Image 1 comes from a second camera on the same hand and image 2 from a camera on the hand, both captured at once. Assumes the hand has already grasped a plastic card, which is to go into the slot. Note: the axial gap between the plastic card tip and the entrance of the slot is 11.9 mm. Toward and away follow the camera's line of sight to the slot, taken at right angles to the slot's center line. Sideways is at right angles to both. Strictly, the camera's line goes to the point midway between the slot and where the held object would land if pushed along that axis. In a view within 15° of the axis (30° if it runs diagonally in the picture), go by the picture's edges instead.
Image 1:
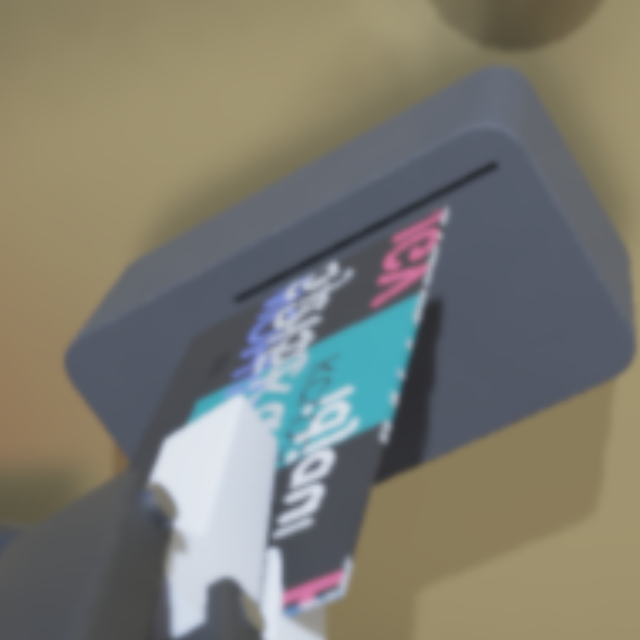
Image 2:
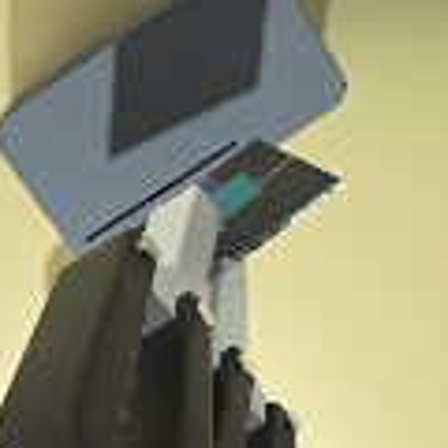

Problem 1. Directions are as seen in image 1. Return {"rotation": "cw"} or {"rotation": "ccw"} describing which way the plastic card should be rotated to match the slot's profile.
{"rotation": "cw"}

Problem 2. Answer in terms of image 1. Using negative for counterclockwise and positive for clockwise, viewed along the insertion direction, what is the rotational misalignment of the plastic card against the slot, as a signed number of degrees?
-2°

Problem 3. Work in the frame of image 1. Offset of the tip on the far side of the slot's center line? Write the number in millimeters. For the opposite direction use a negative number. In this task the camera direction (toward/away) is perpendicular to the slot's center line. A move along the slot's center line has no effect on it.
5

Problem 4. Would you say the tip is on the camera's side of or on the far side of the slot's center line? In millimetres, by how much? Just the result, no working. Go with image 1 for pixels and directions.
far side, 5 mm

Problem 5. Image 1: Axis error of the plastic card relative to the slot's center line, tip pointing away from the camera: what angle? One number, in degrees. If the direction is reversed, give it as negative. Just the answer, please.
-9
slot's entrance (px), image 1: [360, 235]
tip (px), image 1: [314, 276]
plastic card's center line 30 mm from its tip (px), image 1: [271, 381]
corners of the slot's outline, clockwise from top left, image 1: [235, 296], [490, 162], [495, 170], [240, 303]
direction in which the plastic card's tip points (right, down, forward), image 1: [0.19, -0.53, 0.82]
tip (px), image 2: [182, 194]
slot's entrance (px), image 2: [159, 192]
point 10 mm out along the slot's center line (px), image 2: [161, 203]
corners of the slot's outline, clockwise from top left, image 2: [86, 237], [232, 142], [234, 146], [89, 241]
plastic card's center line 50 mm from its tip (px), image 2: [205, 229]
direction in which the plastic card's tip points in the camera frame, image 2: [-0.19, -0.06, 0.98]
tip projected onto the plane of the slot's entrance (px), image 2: [180, 183]
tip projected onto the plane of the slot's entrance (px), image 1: [326, 248]

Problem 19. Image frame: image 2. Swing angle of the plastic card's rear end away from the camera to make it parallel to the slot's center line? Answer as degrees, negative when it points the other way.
8
